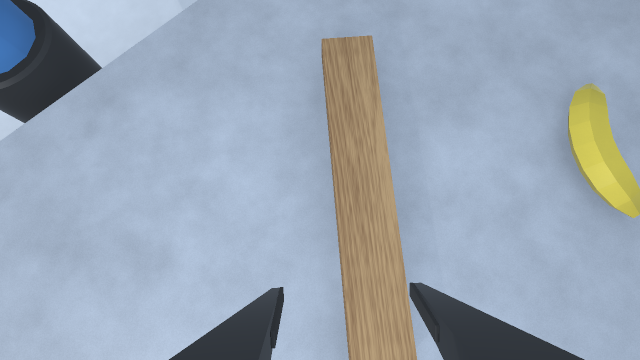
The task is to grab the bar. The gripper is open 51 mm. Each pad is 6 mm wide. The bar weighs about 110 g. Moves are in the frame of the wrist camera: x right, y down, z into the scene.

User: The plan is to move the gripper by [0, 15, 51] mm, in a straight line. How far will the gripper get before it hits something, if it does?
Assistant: All the way

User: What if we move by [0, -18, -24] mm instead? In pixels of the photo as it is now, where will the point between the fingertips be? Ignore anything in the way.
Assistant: [352, 259]

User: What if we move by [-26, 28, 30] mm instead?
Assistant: [289, 327]
